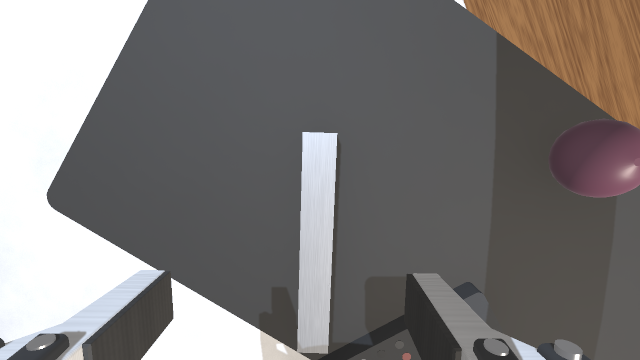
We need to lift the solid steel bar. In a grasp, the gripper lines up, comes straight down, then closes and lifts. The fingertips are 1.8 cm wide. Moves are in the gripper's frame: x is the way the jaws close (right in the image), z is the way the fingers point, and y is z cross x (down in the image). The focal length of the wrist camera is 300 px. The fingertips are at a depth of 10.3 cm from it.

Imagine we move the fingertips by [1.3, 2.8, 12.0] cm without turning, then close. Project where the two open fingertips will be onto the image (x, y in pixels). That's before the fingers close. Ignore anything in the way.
[269, 245] and [375, 246]

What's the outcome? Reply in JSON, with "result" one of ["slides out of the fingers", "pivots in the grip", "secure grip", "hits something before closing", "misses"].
{"result": "secure grip"}

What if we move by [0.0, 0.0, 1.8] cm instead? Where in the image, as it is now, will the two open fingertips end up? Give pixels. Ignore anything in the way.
[194, 270] and [392, 273]

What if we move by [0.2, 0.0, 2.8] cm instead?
[209, 260] and [391, 262]
